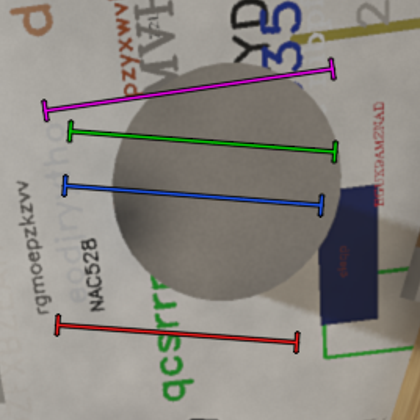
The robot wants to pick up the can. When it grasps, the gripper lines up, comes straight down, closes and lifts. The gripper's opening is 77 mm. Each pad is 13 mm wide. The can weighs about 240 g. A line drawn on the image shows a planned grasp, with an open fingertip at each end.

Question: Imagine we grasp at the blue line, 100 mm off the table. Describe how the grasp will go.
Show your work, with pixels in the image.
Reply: Open fingertips: (64, 185) and (321, 205)
Way in: clear.
The fingers overlap it by 34 mm from their tips.
Width at the pads: 53 mm
Once gripped, the pads press on it head-on.
Weight: about 240 g
Center of mass: (187, 201), 1 mm horizontally from the middle of where it's gripped
The pads can hold that.
Answer: It's held firmly, and lifts cleanly.
